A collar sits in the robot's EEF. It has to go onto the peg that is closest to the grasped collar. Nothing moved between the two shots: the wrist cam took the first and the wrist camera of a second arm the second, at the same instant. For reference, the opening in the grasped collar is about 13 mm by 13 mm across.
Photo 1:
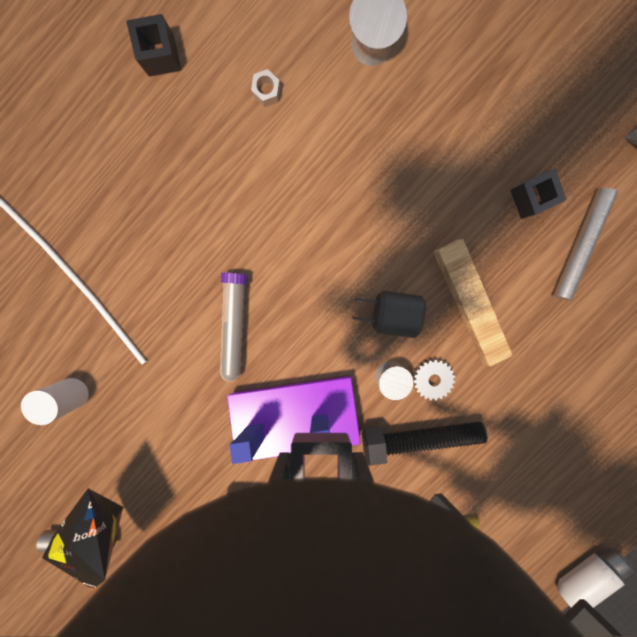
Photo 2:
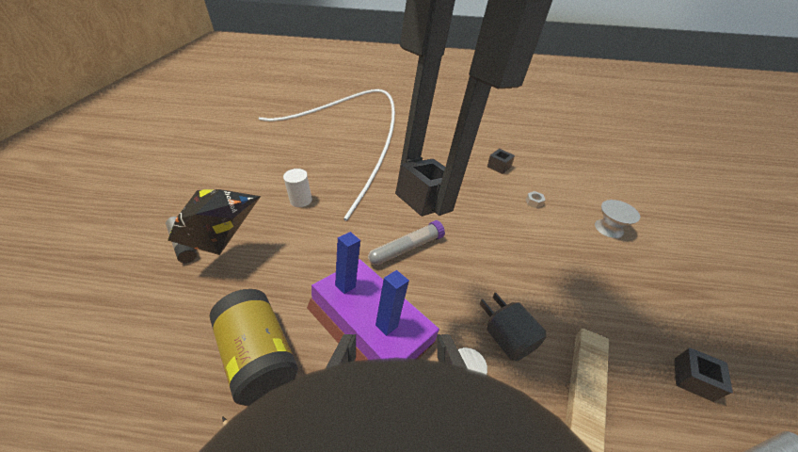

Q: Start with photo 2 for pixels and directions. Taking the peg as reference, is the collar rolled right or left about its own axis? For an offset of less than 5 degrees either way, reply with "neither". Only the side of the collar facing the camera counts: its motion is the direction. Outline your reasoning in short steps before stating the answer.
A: Across its leading end, its midline runs from (410, 189) to (438, 212)
Matched to the peg, that would run from (408, 190) to (440, 211)
So it's rolled about 8° left
So: left
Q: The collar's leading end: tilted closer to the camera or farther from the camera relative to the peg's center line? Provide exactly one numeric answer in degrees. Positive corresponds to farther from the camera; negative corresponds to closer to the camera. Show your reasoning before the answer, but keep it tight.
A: Leading end at (423, 200)
10 mm back along its center line: (428, 183)
If it were straight, that would be at (427, 183)
The difference has a component of 0.3 px farther from the camera
At about 1.01 px/mm, that's 0.3 / 1.01 = 0.3 mm
Its rear end leans asin(0.3 / 10) = 2° that way, so its leading end points closer to the camera
So: -2
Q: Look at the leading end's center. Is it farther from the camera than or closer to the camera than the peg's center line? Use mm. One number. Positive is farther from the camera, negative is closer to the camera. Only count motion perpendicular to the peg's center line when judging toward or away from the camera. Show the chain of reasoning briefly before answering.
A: Photo 2: leading end at (423, 200), peg at (396, 279)
Photo 1: leading end at (321, 460), peg at (320, 441)
Let g be the gap along the axis, d the offset away from photo 2's camera, and s the offset to the right in photo 2
s ≈ 5.1 mm
In photo 2 it looks 41.0 mm out along the axis: 0.69 g + 0.72 d - 0.01 s = 41.0
In photo 1 it looks 7.3 mm out along the axis: 0.26 g - 0.7 d - 0.67 s = 7.3
Solving: g = 54.4 mm, d = 4.9 mm
So: 4.9
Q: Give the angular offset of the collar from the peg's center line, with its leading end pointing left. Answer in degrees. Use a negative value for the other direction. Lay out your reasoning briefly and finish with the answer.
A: Leading end at (423, 200)
10 mm back along its center line: (428, 183)
If it were straight, that would be at (427, 183)
The difference has a component of 0.6 px right
At about 2.06 px/mm, that's 0.6 / 2.06 = 0.3 mm
Its rear end leans asin(0.3 / 10) = 2° that way, so its leading end points left
So: 2
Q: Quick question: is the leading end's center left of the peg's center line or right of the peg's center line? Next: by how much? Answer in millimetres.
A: right, 5.1 mm
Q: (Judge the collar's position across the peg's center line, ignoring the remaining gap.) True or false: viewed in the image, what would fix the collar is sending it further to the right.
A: False
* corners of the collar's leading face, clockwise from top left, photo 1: (294, 432), (348, 432), (348, 488), (293, 488)
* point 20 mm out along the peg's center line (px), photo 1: (320, 452)
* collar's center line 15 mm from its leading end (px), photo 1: (321, 472)
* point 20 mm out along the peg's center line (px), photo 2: (401, 254)
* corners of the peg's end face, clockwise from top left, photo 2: (383, 277), (396, 269), (409, 280), (396, 288)
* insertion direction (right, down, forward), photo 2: [-0.15, 0.78, 0.60]
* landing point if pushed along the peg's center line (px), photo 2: (406, 275)
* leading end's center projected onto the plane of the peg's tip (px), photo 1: (321, 428)
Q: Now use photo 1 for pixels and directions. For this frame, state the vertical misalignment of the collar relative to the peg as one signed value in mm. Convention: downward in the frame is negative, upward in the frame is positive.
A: +7.0 mm
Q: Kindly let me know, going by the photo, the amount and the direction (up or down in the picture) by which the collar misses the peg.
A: Up, 7.0 mm
